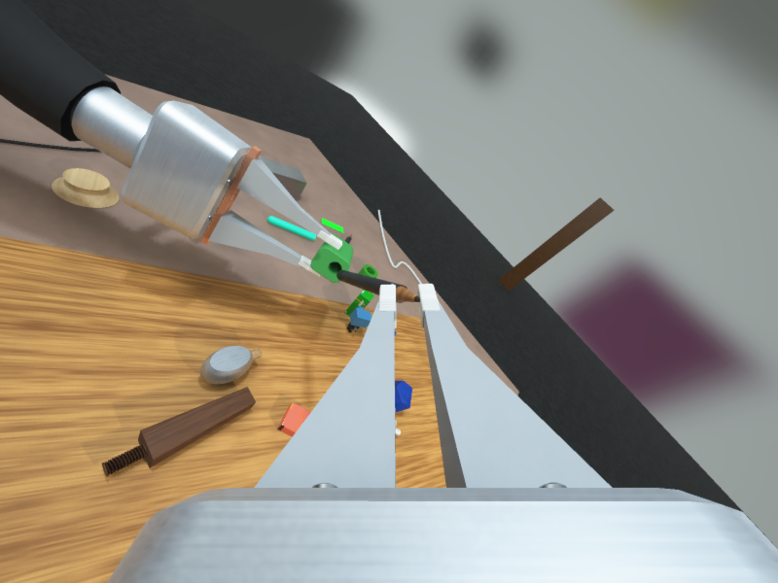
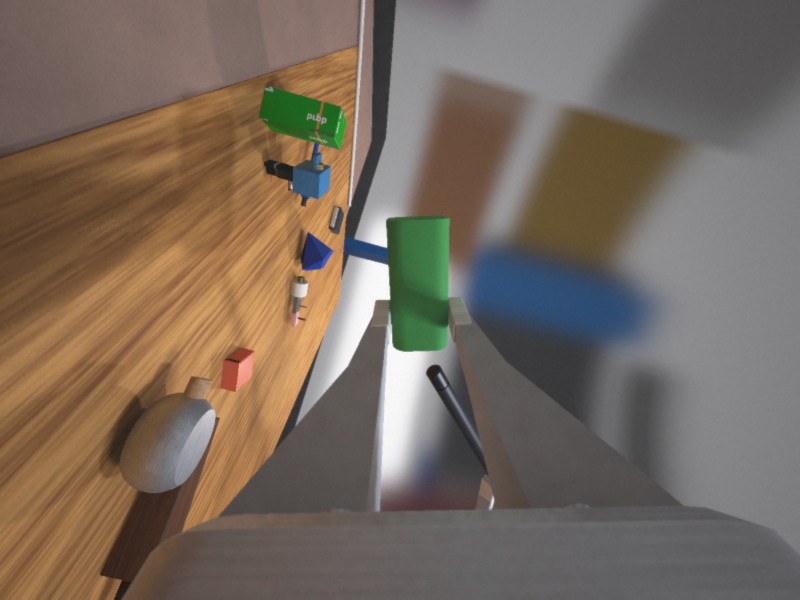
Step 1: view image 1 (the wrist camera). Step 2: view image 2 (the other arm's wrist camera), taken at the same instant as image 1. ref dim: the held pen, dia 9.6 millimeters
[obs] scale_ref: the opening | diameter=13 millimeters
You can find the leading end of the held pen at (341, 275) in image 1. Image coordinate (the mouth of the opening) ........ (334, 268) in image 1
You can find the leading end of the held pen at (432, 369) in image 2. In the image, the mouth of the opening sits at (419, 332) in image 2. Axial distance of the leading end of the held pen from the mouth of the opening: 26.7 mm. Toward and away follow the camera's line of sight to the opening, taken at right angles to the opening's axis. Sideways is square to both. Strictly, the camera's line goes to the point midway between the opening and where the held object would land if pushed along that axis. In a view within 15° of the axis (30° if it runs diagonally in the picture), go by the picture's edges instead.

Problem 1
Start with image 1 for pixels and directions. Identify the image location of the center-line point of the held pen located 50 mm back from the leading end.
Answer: (361, 281)
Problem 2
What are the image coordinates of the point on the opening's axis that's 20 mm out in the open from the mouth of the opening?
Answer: (332, 275)
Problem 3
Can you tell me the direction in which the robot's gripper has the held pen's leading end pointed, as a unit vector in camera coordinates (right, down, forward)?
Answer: [-0.43, -0.14, 0.89]
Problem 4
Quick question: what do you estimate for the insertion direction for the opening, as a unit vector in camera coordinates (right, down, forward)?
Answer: [-0.05, -0.40, 0.92]
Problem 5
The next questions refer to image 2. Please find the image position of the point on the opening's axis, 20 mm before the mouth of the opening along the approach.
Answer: (420, 365)
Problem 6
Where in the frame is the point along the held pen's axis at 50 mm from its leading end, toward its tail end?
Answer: (463, 421)
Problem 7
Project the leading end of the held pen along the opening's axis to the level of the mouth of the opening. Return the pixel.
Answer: (432, 327)
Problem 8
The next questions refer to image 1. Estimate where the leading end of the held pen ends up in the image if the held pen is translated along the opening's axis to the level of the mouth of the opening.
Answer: (344, 265)
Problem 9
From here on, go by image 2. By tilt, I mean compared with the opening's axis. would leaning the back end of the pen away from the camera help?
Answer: no
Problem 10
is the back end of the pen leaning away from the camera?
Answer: yes
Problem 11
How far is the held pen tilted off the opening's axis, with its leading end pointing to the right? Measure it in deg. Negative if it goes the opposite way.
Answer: -23
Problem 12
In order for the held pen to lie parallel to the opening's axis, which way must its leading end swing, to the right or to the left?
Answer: Right
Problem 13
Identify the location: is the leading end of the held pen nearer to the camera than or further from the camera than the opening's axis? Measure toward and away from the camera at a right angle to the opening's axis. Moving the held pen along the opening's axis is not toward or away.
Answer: Further
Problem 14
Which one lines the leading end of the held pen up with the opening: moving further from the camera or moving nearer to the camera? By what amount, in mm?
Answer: Nearer, 6.4 mm
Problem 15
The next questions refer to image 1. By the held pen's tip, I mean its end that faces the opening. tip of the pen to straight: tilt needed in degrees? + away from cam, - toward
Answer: -21°
